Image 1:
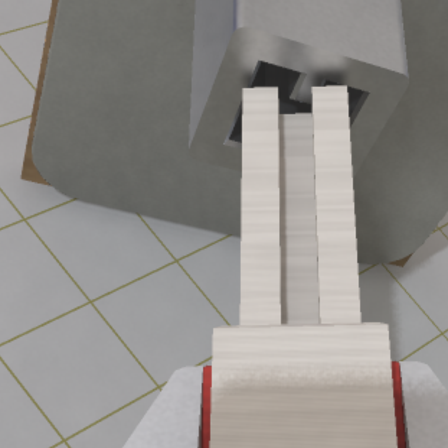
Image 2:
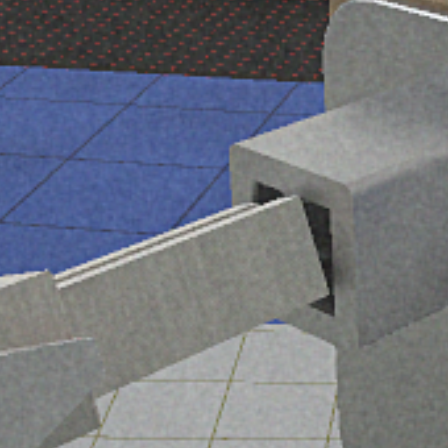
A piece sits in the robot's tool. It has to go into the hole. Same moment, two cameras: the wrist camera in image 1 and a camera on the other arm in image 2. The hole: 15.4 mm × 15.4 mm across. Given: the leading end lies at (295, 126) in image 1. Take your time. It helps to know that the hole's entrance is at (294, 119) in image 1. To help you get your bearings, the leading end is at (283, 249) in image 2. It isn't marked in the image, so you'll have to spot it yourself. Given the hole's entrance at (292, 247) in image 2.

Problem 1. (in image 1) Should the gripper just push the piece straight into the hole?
Not yet. Turn the piece 21° clockwise, as seen from its tail end. Then push it straight in.
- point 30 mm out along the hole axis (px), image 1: (298, 286)
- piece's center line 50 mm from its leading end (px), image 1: (303, 431)
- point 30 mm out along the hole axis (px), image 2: (121, 318)
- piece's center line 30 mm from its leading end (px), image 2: (110, 320)
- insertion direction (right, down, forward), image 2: [0.68, -0.32, 0.66]
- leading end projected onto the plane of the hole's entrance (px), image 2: (292, 245)
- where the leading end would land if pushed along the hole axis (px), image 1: (295, 117)

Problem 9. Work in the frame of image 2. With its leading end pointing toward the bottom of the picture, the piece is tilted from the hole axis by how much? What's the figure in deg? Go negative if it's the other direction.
0
